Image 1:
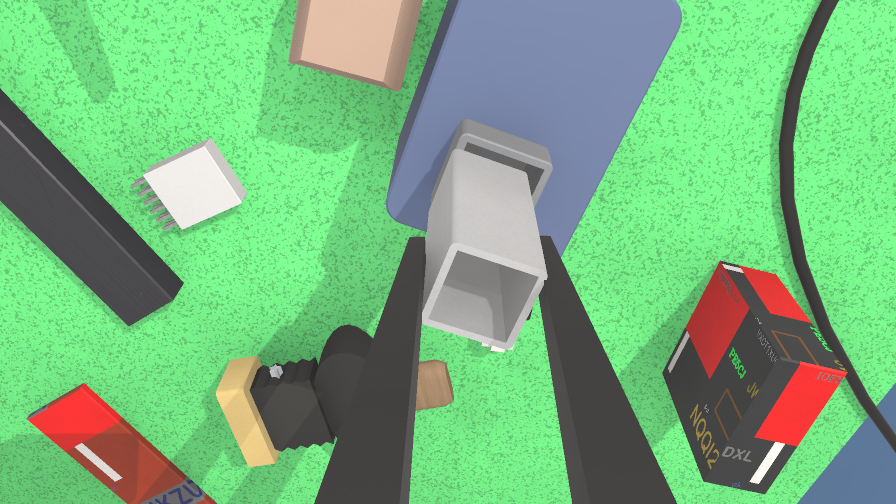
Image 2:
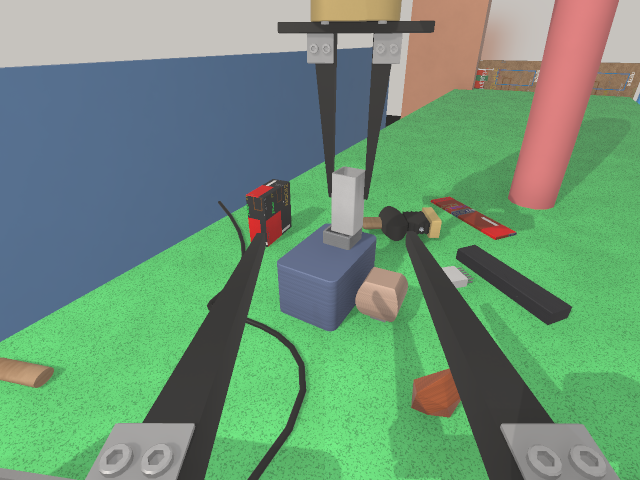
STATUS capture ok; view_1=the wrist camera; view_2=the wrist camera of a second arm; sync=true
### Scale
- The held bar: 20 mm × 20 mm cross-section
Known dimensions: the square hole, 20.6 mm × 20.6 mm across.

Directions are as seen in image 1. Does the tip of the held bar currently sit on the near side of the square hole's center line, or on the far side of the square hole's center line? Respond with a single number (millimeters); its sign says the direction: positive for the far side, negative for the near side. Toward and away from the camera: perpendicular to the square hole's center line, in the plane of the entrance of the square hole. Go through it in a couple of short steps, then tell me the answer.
Image 1: tip at x=477, y=194, square hole at x=490, y=191
Image 2: tip at x=347, y=228, square hole at x=342, y=228
Let g be the gap along the axis, d the offset away from image 1's camera, and s the offset to the right in image 1
s ≈ -3.4 mm
In image 1 it looks 0.5 mm out along the axis: 0.42 g + 0.91 d + 0.02 s = 0.5
In image 2 it looks 0.4 mm out along the axis: 0.89 g + 0.46 d + 0.01 s = 0.4
Solving: g = 0.2 mm, d = 0.5 mm
Answer: 0.5
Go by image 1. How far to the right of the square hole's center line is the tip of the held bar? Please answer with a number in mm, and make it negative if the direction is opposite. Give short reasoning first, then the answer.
Tip at x=477, y=194, square hole at x=490, y=191
Gap along the axis ≈ 0.1 mm
Pushed straight in, it lands at x=477, y=194
Its miss has a component of 13.4 px left
Scale that way ≈ 3.96 px/mm
Offset = 13.4 / 3.96 = 3.4 mm
Answer: -3.4
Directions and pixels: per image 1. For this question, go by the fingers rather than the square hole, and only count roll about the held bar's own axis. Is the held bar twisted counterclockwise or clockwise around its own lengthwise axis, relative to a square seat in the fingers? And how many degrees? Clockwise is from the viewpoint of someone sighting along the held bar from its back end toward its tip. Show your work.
Across its tip, its midline runs from x=440, y=182 to x=513, y=207
Square in the fingers, that would run from x=437, y=195 to x=516, y=194
So it's rolled about 21° clockwise
Answer: 21° clockwise
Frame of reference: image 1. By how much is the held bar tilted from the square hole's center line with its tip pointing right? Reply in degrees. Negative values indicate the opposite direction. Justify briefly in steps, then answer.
Tip at x=477, y=194
30 mm back along its center line: x=480, y=253
If it were straight, that would be at x=480, y=253
The difference has a component of 0.0 px left
At about 4.6 px/mm, that's 0.0 / 4.6 = 0.0 mm
Its back end leans asin(0.0 / 30) = 0° that way
Answer: 0
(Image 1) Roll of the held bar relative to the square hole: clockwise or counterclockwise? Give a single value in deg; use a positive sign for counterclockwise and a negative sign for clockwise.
0
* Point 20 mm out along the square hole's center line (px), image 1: x=493, y=228
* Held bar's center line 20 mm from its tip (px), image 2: x=347, y=205
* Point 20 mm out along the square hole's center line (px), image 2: x=343, y=206
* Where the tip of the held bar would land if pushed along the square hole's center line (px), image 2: x=347, y=228
